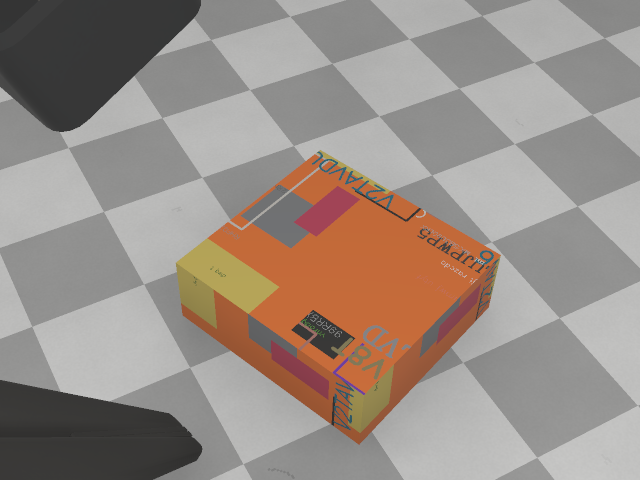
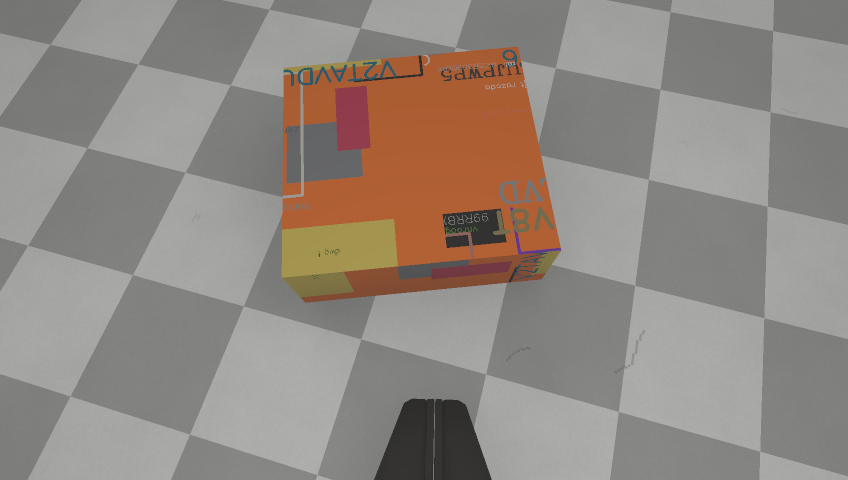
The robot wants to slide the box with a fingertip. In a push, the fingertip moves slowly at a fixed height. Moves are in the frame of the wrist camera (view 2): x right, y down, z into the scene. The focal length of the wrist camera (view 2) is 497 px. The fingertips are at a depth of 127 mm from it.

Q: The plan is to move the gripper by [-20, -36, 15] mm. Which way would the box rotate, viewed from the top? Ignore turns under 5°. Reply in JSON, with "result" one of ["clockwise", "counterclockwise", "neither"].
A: {"result": "clockwise"}

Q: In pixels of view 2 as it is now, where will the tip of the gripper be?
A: [361, 260]

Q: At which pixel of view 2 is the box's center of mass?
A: [412, 173]
